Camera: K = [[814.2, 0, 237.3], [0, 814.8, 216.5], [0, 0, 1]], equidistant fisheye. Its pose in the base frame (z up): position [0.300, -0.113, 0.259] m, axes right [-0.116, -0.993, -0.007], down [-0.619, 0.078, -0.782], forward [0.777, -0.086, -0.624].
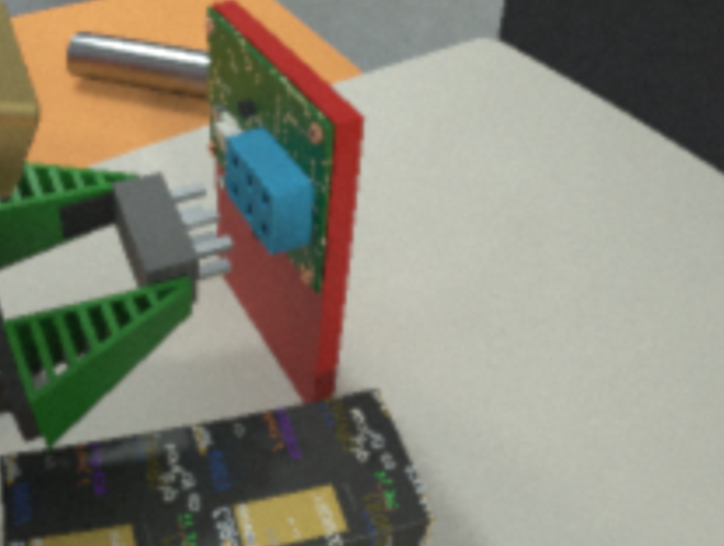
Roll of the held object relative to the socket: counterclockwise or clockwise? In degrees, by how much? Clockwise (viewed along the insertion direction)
Clockwise, 13°
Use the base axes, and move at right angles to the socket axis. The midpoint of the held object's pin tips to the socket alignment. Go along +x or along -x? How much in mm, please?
+x, 1.2 mm
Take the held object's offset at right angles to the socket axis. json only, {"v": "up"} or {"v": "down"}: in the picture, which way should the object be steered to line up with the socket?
{"v": "up"}
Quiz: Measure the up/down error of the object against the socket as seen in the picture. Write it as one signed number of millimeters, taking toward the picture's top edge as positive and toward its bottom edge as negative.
-7.3 mm
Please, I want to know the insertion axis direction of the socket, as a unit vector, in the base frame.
[0.30, -0.95, 0.00]
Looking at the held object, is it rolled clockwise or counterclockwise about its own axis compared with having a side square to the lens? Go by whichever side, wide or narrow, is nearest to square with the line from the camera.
Counterclockwise
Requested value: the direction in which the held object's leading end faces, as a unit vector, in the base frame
[0.26, -0.97, 0.02]
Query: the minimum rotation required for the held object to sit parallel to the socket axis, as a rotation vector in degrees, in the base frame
[1, 0, 2]
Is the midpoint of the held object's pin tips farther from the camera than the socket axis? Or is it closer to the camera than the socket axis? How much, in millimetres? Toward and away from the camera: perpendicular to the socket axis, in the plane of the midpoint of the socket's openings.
Hard to tell from this view: probably between 0.0 mm and 15.0 mm farther. I'd look again from closer, or from another side.
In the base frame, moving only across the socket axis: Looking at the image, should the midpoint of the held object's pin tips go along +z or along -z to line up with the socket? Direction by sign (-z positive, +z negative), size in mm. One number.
-8.6
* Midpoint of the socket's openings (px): (247, 194)
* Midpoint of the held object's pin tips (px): (216, 226)
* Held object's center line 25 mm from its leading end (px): (144, 246)
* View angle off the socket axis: 71°
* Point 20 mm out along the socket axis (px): (191, 210)
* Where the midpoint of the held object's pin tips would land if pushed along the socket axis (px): (249, 217)
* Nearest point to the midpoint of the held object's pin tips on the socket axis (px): (214, 204)
